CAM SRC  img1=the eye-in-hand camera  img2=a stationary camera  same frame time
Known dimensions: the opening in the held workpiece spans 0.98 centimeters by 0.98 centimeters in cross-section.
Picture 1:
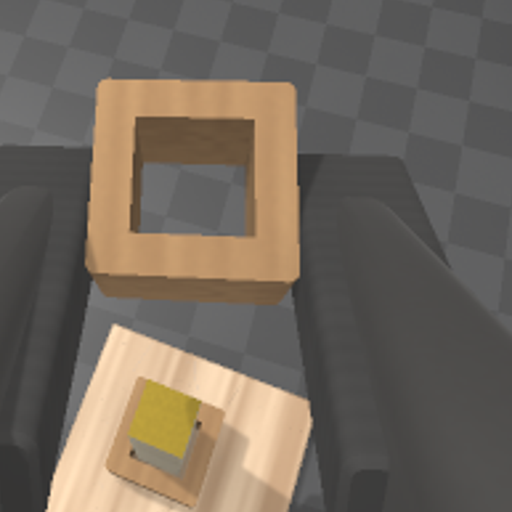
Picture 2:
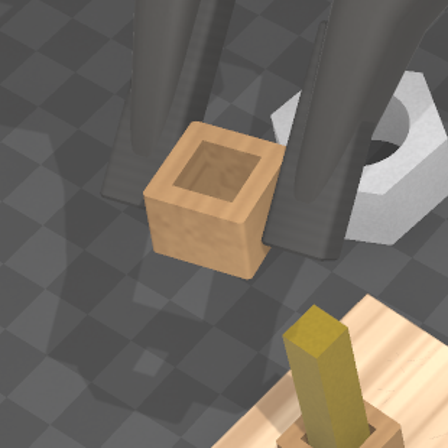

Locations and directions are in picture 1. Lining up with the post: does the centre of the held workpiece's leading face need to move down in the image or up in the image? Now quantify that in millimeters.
down, 13.4 mm

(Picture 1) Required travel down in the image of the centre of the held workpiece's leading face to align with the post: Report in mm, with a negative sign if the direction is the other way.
13.4

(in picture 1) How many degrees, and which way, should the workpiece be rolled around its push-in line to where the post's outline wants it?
18° clockwise.

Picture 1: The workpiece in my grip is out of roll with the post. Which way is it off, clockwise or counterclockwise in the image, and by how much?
Counterclockwise, by 18°.

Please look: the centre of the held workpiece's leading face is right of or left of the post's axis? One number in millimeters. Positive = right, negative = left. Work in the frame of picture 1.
3.2

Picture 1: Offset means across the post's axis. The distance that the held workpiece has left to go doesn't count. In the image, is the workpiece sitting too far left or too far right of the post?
Right

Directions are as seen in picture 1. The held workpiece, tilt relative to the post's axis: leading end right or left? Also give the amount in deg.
right, 1°

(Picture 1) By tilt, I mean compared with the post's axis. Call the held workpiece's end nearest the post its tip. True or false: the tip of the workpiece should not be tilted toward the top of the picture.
True
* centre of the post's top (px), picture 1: (164, 417)
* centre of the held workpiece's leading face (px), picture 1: (192, 213)
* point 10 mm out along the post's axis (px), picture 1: (164, 408)
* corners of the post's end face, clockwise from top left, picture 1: (147, 378), (201, 400), (182, 458), (127, 435)
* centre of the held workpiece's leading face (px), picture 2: (225, 228)
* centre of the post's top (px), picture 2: (315, 331)
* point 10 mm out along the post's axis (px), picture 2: (307, 297)
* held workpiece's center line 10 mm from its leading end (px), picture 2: (219, 184)
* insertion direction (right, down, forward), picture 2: [0.02, 0.66, 0.75]
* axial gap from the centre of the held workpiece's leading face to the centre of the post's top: 45.5 mm
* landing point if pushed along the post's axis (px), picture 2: (268, 391)
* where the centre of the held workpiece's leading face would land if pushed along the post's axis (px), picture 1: (184, 319)

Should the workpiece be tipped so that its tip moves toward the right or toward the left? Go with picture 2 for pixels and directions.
Its tip should move toward the right.

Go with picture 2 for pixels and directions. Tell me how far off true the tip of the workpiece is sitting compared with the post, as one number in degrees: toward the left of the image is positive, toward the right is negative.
4°

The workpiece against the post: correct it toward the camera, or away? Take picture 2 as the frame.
away

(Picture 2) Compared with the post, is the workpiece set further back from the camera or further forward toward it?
Further forward
